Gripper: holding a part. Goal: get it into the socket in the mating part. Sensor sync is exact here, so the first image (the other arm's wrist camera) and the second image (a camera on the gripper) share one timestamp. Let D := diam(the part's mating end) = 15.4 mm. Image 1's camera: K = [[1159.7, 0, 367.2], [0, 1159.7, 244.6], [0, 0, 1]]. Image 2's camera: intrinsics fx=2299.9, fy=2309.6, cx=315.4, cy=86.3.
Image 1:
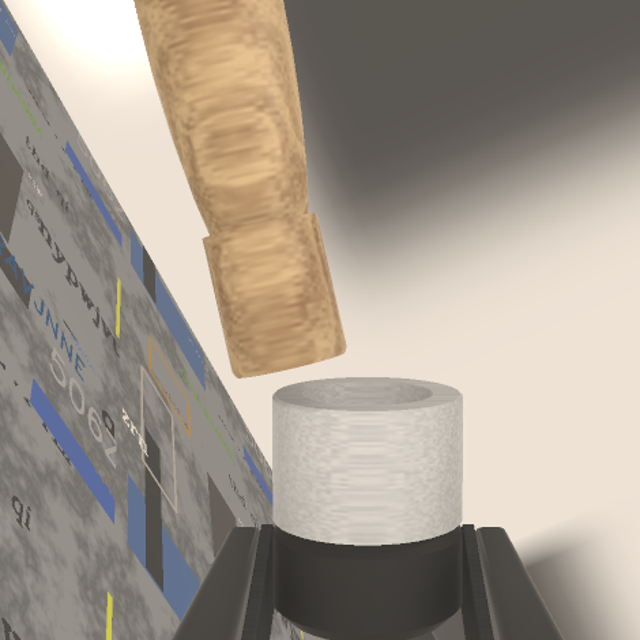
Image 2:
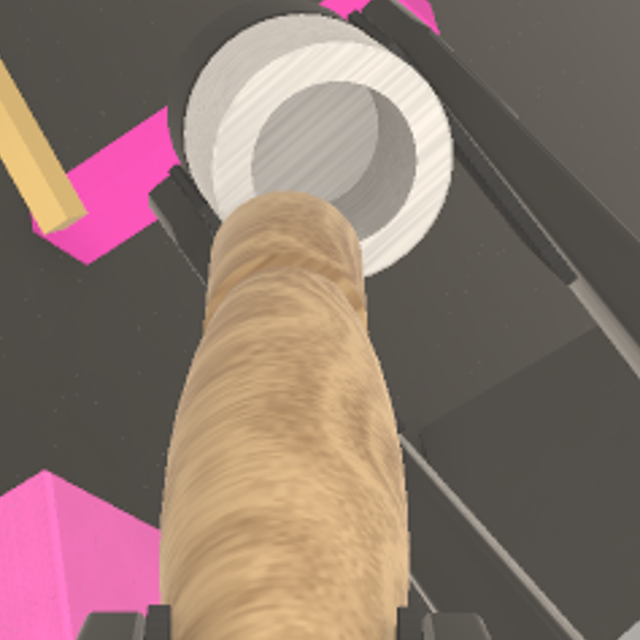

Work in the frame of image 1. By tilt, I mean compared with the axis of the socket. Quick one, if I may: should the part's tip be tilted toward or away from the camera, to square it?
Away

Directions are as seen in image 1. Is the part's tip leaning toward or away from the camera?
It's leaning toward the camera.

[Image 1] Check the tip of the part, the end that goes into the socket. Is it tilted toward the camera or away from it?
Toward the camera

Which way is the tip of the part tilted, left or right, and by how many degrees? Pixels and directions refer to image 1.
Right, 13 degrees

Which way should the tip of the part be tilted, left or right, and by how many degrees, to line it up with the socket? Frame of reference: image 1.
Left, 13 degrees

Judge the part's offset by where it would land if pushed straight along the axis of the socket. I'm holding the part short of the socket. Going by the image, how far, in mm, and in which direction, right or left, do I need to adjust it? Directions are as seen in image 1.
10.2 mm, right

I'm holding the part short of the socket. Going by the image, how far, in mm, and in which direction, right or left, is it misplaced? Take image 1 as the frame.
10.2 mm, left

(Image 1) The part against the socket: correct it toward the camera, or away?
away
